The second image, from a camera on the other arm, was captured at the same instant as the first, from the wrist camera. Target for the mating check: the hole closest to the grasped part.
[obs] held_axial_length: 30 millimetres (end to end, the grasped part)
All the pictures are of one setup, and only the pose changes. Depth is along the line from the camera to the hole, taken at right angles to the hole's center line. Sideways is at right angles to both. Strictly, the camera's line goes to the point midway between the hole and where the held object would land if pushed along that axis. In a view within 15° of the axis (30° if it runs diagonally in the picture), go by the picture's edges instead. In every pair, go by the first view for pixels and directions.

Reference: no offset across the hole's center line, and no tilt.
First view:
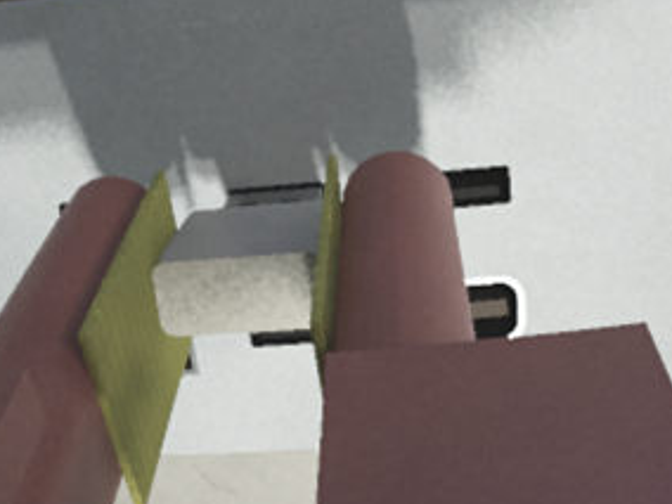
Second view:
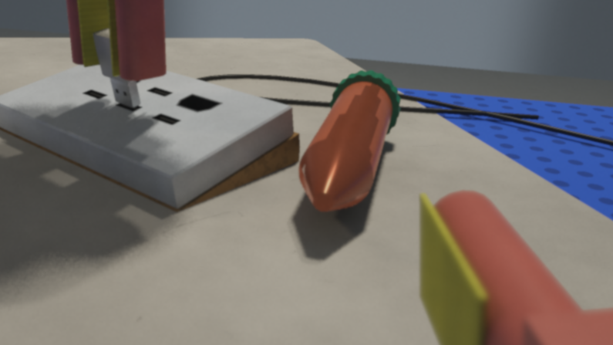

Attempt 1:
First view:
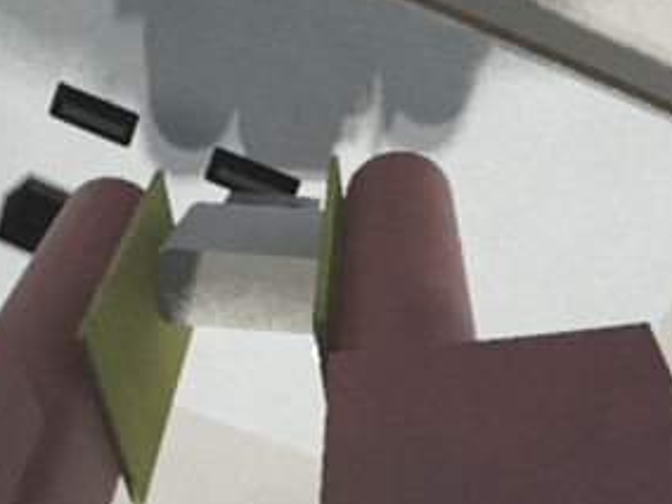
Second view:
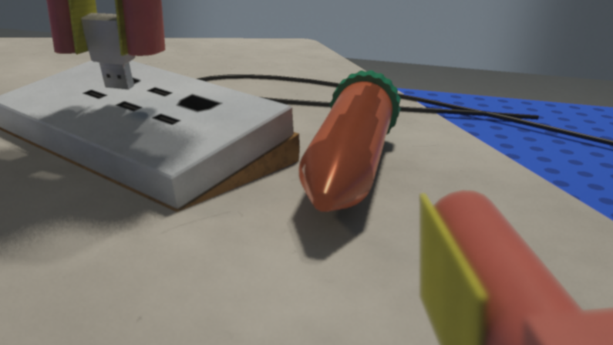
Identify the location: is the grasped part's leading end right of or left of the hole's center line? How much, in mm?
4.5 mm right
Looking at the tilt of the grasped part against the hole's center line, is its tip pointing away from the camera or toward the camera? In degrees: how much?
0°
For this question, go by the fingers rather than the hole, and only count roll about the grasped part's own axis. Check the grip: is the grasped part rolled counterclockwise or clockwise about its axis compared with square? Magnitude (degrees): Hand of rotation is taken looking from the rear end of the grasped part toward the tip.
9° clockwise
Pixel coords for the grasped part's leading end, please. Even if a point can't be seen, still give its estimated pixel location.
(274, 211)
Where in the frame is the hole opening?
(252, 180)
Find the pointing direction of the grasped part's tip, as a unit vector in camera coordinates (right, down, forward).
[-0.03, -0.19, 0.98]
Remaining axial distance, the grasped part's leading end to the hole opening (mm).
7.5 mm

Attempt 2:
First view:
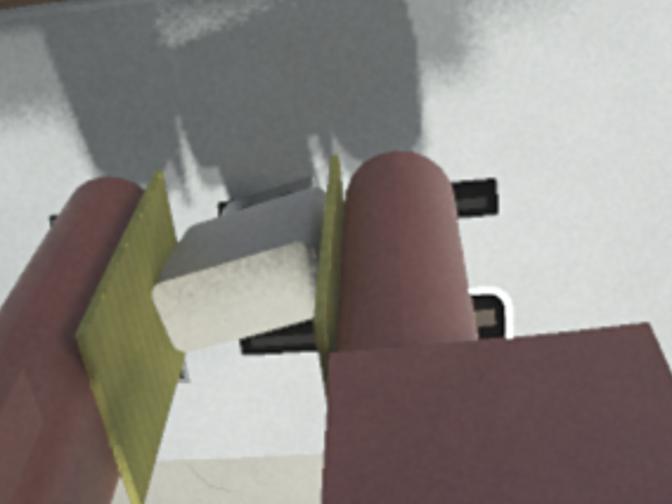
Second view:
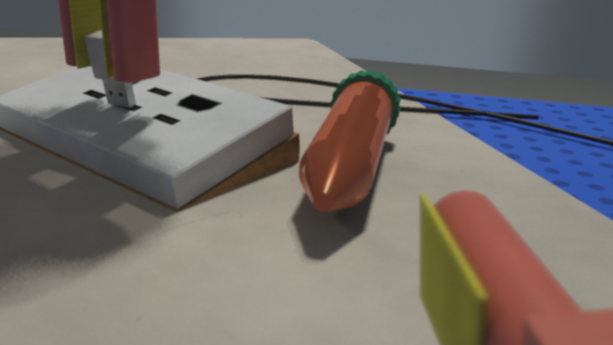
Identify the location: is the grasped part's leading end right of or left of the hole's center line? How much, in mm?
0.6 mm right
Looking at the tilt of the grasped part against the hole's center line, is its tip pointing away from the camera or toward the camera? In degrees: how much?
0°
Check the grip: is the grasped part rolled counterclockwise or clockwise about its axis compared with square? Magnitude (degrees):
13° counterclockwise
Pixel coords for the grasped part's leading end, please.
(276, 204)
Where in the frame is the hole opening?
(266, 216)
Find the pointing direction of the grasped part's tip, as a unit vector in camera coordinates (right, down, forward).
[-0.02, -0.24, 0.97]
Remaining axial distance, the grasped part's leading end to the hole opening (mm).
1.3 mm

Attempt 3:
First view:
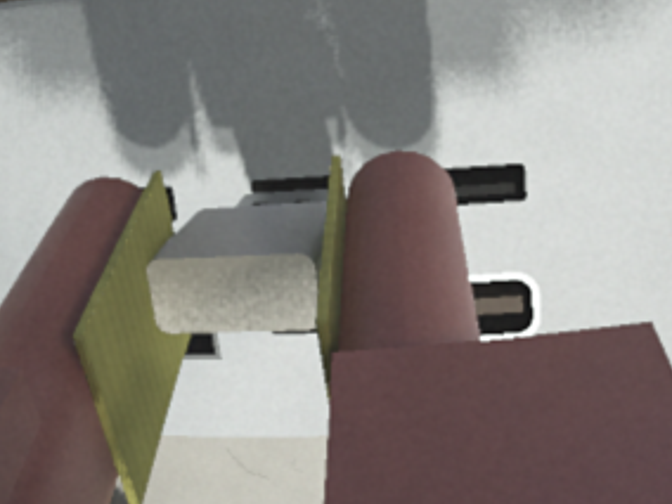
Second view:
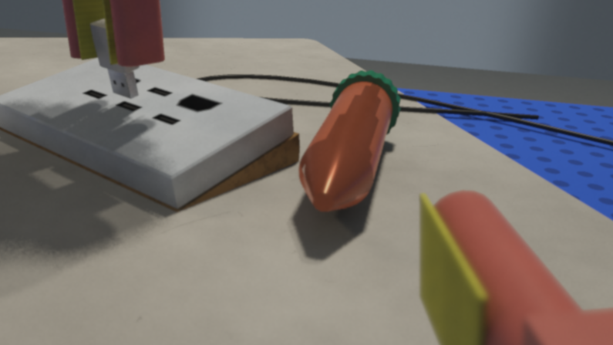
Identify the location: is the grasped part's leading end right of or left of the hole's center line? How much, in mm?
0.2 mm right
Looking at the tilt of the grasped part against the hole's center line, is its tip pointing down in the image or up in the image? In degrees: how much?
0°
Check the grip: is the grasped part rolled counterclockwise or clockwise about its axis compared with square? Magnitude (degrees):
0°
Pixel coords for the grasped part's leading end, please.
(291, 207)
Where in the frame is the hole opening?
(298, 196)
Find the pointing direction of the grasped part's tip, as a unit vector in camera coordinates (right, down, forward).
[0.08, -0.22, 0.97]
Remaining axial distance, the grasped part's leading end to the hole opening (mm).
5.4 mm

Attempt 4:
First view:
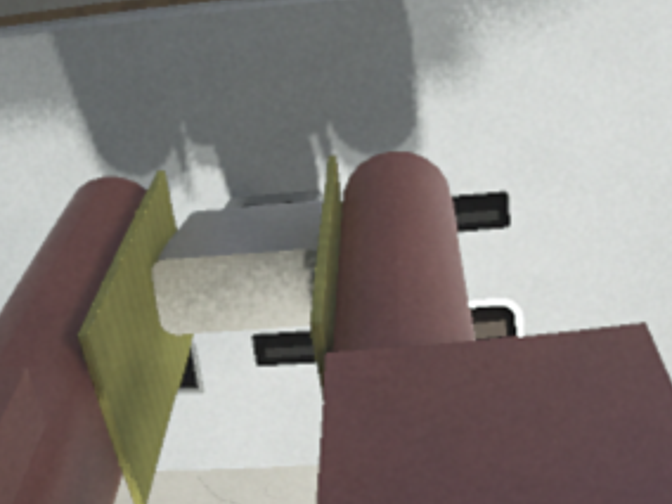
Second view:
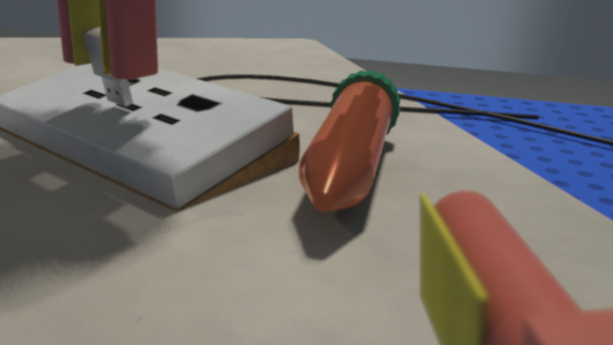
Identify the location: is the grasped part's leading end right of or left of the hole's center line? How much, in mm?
1.5 mm left
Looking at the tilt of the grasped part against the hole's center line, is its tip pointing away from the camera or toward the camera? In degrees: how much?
1° away
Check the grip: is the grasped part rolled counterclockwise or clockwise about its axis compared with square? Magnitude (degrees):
0°
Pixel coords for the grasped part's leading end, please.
(277, 210)
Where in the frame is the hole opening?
(282, 228)
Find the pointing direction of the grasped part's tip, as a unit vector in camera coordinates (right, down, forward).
[-0.01, -0.20, 0.98]
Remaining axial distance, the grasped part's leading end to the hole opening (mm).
3.3 mm
